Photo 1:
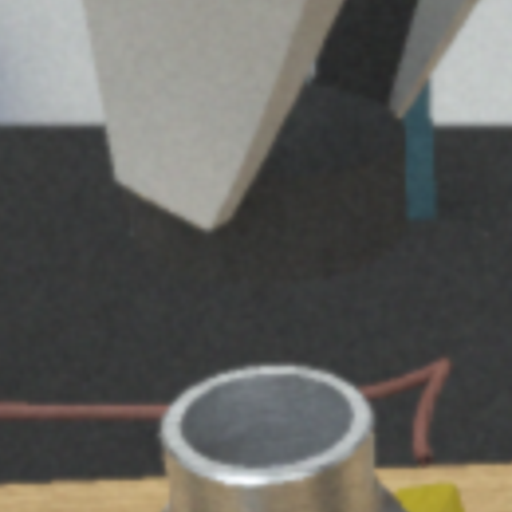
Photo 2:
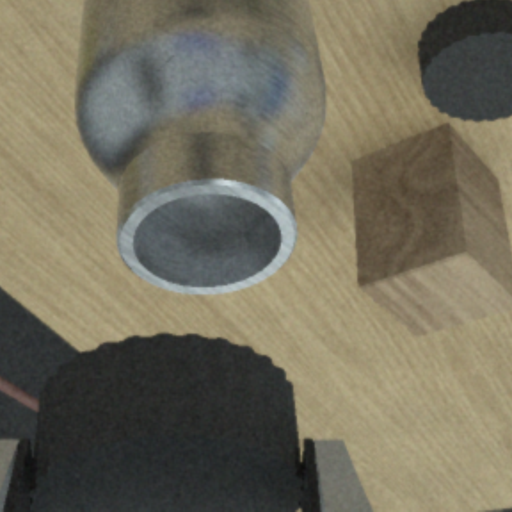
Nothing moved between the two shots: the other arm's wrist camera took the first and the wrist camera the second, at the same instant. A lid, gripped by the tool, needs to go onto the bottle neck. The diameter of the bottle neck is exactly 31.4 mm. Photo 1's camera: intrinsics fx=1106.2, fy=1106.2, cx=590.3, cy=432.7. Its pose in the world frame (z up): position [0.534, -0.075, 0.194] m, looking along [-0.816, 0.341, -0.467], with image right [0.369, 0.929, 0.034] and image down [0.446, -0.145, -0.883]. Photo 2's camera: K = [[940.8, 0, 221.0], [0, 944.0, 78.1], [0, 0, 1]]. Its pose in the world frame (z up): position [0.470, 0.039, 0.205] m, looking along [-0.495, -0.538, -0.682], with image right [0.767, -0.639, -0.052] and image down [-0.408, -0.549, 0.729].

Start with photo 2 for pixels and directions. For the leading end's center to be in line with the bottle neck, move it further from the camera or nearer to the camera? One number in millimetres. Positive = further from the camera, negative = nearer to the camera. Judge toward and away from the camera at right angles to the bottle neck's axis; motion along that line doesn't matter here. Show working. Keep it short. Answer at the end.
Photo 2: leading end at (167, 404), bottle neck at (207, 243)
Photo 1: leading end at (272, 224), bottle neck at (268, 417)
Let g be the gap along the axis, d the offset away from photo 2's camera, and s the offset to the right in photo 2
s ≈ -7.1 mm
In photo 2 it looks 23.4 mm out along the axis: 0.79 g + 0.62 d + 0.02 s = 23.4
In photo 1 it looks 3.3 mm across the axis (right is positive): -0.81 d - 0.58 s = 3.3
Solving: g = 29.0 mm, d = 1.0 mm
Answer: -1.0

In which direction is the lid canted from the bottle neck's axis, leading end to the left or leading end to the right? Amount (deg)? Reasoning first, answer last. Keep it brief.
Leading end at (167, 404)
10 mm back along its center line: (168, 469)
If it were straight, that would be at (168, 469)
The difference has a component of 0.0 px to the right
At about 7.04 px/mm, that's 0.0 / 7.04 = 0.0 mm
Its back end leans asin(0.0 / 10) = 0° that way
Answer: 0°
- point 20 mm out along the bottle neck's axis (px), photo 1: (256, 302)
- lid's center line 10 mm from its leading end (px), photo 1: (266, 157)
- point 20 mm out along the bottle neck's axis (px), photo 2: (212, 345)
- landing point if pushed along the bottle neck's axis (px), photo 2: (166, 247)
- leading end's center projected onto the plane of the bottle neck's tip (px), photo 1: (287, 393)

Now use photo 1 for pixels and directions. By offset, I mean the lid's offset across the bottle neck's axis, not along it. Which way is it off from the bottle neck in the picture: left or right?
Right

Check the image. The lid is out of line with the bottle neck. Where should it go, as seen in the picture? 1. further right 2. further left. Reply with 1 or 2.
2
